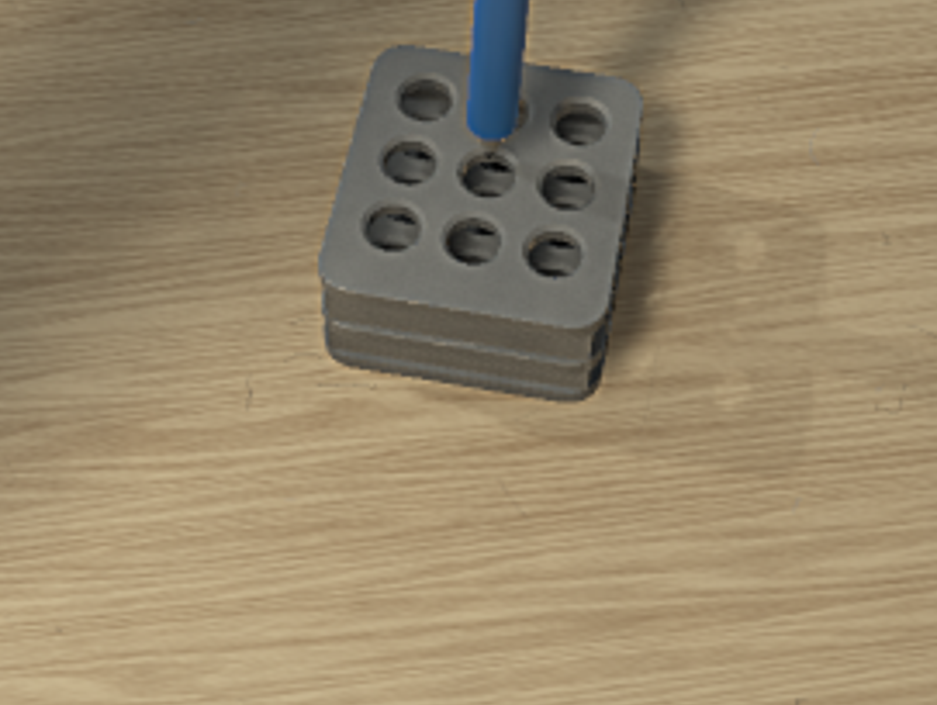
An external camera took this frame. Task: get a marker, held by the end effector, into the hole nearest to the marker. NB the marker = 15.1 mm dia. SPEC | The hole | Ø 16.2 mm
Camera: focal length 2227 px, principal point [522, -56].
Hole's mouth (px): [489, 171]
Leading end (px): [488, 156]
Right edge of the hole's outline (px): [515, 172]
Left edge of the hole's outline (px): [462, 171]
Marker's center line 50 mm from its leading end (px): [497, 58]
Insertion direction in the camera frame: [-0.02, 0.66, 0.75]
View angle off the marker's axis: 34°
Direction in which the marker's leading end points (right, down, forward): [-0.06, 0.63, 0.77]
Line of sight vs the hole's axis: 35°
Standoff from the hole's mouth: 1.5 mm
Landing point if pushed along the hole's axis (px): [488, 159]
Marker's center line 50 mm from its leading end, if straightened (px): [490, 53]
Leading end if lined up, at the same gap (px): [489, 169]
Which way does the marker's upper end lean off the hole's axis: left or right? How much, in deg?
Right, 2°
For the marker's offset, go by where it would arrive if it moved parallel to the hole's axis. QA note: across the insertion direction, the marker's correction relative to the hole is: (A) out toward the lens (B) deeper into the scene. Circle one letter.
A
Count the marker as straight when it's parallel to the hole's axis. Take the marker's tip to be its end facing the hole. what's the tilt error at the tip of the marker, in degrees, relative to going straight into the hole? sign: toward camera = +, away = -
-2°
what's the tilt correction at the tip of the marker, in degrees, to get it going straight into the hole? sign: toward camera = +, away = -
+2°
